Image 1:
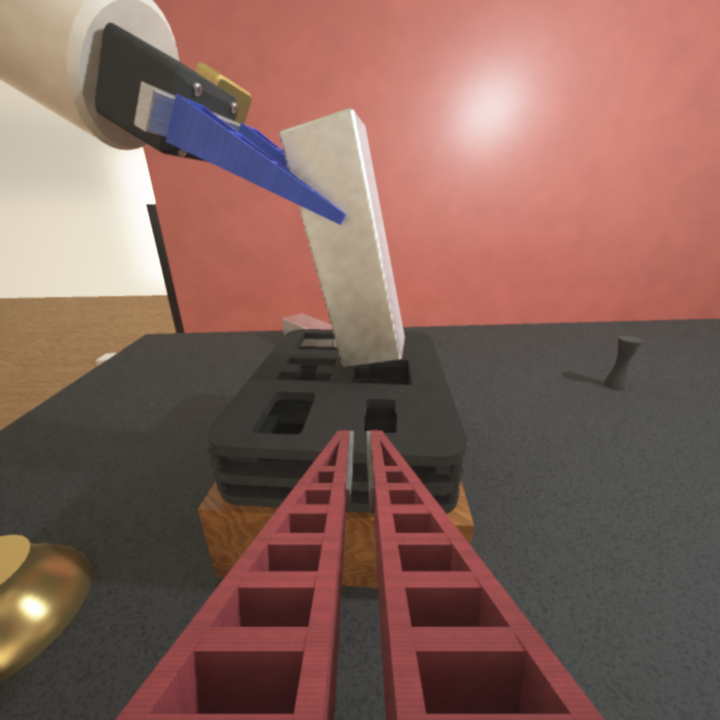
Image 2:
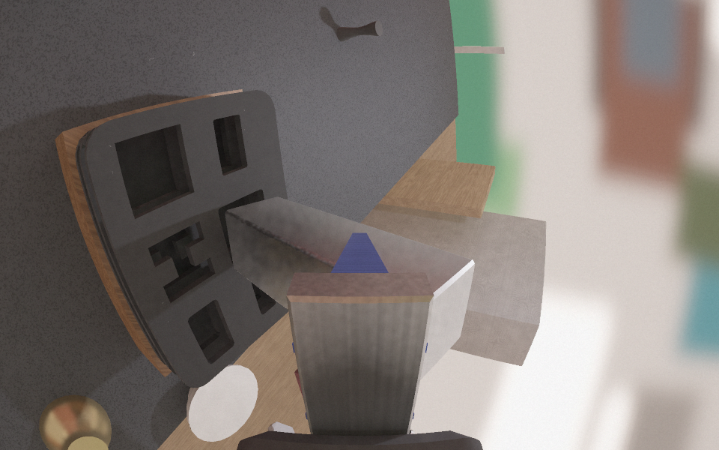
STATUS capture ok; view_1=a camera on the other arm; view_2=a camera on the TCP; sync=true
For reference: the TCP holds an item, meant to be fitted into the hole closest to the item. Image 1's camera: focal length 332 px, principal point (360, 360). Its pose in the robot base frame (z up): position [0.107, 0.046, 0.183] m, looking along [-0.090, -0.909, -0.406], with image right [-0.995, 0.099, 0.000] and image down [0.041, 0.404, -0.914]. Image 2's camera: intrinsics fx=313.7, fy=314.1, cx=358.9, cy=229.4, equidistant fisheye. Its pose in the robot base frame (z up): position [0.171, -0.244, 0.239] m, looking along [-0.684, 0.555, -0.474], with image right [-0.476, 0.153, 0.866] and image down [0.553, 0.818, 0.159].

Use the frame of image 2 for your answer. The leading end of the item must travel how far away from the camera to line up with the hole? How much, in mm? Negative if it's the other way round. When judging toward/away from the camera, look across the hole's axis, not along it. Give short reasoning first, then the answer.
Image 2: tip at (255, 232), hole at (247, 225)
Image 1: tip at (375, 352), hole at (381, 370)
Let g be the gap along the axis, d the offset away from image 2's camera, and s the offset downward in image 2
s ≈ 2.6 mm
In image 2 it looks 6.0 mm out along the axis: 0.66 g + 0.75 d - 0.01 s = 6.0
In image 1 it looks 11.9 mm out along the axis: 0.9 g - 0.24 d - 0.36 s = 11.9
Solving: g = 13.3 mm, d = -3.7 mm
=> 3.7
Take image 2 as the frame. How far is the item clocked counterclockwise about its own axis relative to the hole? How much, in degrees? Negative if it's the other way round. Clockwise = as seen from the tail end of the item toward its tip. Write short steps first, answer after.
Across its tip, its midline runs from (252, 204) to (259, 258)
Matched to the hole, that would run from (249, 205) to (261, 257)
So it's rolled about 6° clockwise
=> -6
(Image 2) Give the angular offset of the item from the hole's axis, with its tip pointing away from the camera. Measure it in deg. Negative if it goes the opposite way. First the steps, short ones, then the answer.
Tip at (255, 232)
50 mm back along its center line: (306, 258)
If it were straight, that would be at (321, 248)
The difference has a component of 10.7 px toward the camera
At about 1.17 px/mm, that's 10.7 / 1.17 = 9.1 mm
Its tail end leans asin(9.1 / 50) = 10° that way, so its tip points away from the camera
=> 10
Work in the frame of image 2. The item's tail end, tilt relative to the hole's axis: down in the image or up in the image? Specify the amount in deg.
7° down
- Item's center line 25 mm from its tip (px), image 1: (367, 316)
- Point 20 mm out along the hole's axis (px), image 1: (382, 342)
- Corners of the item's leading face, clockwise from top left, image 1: (354, 345), (403, 338), (400, 360), (344, 367)
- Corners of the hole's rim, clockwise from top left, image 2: (217, 209), (262, 188), (272, 239), (232, 265)
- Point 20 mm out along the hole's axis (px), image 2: (268, 230)
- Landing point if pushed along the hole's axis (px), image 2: (242, 228)
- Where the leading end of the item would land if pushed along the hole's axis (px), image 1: (375, 370)
